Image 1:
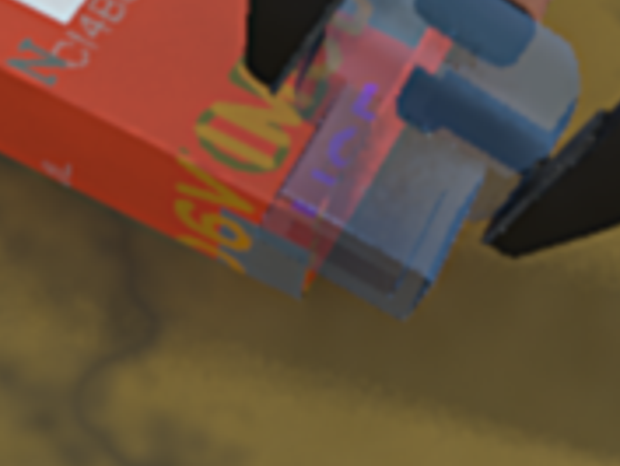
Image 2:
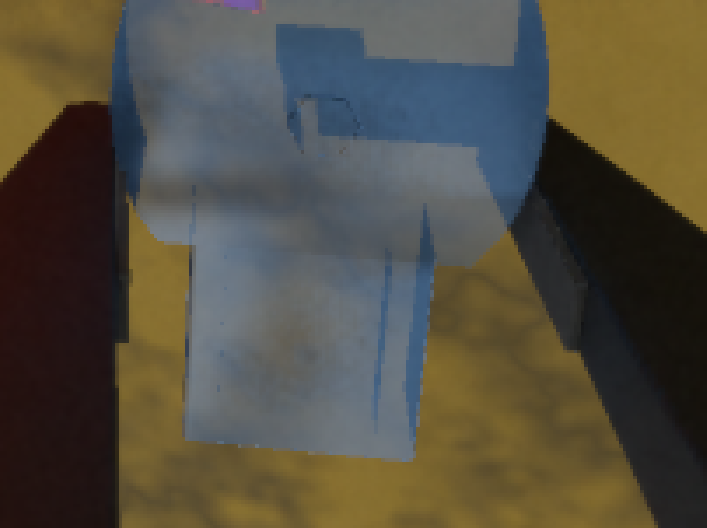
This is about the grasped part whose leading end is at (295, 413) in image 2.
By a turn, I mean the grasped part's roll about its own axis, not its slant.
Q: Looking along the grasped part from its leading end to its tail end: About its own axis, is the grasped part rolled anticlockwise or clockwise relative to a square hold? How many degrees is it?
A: Anticlockwise, 6 degrees
